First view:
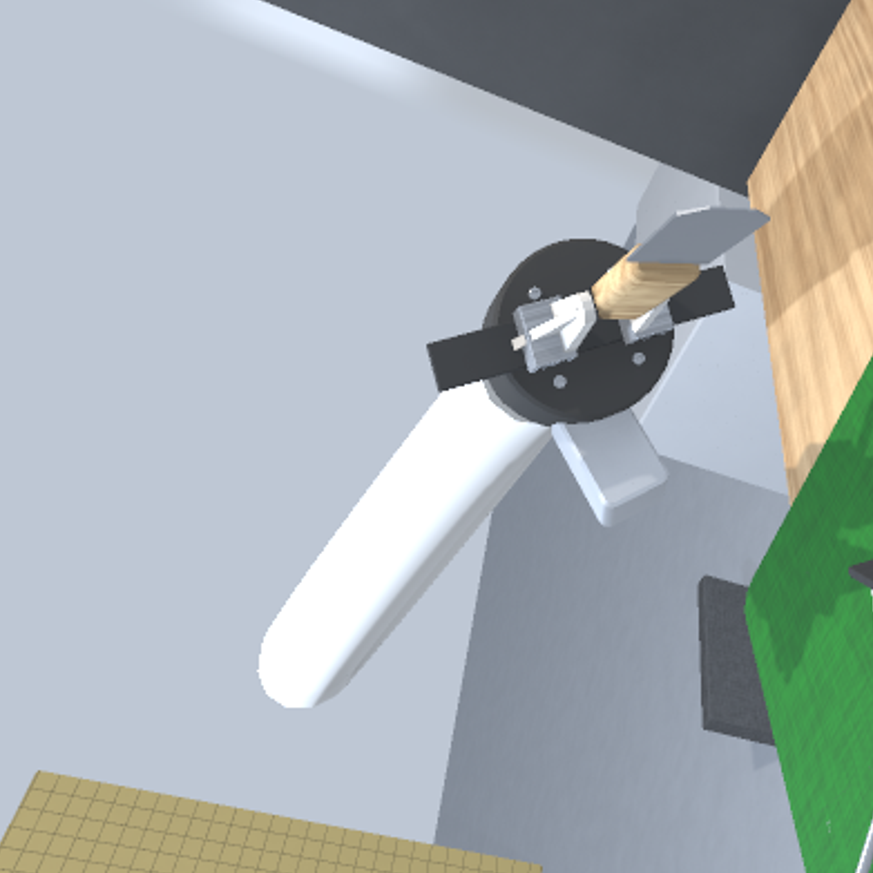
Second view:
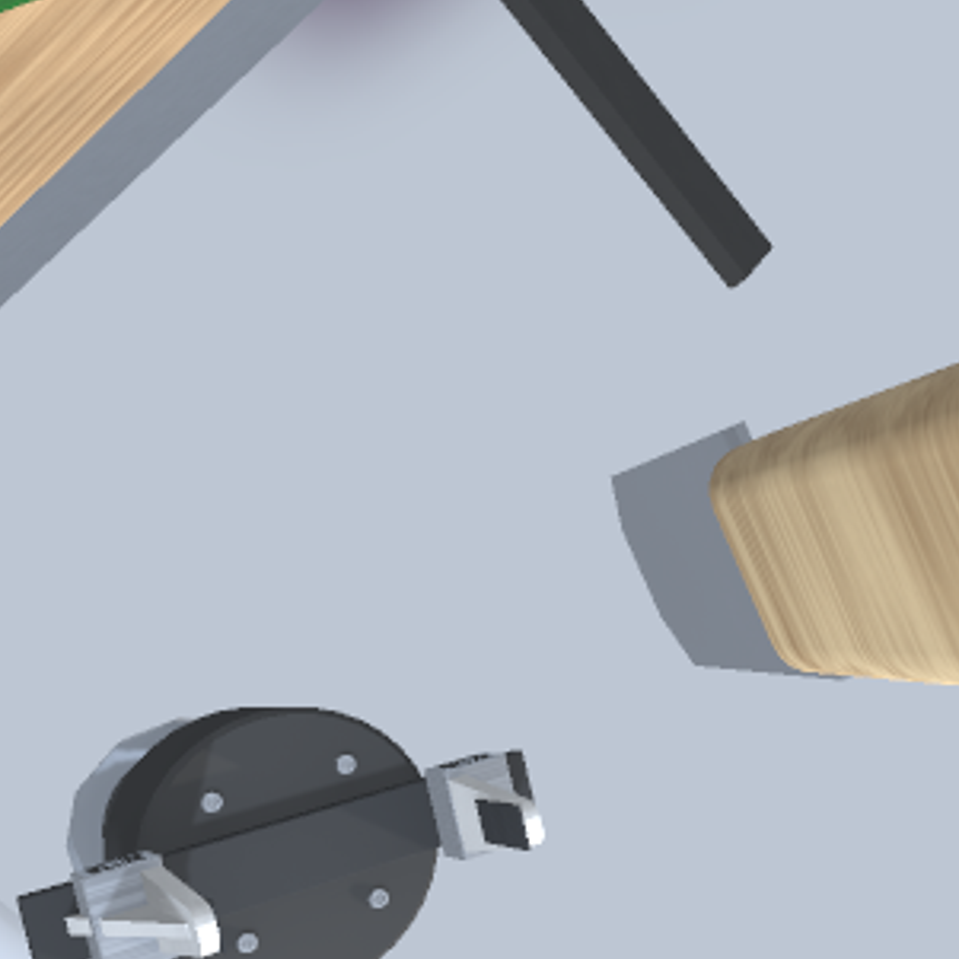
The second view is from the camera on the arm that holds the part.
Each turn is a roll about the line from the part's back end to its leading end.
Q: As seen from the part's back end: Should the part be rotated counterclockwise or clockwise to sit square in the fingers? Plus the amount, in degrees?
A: Clockwise, 16.2°
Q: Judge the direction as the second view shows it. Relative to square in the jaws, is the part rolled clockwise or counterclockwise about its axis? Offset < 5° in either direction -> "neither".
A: Counterclockwise
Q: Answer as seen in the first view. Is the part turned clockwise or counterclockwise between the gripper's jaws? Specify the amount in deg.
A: Clockwise, 16.2°
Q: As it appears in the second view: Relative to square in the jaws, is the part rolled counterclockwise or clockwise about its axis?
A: Counterclockwise
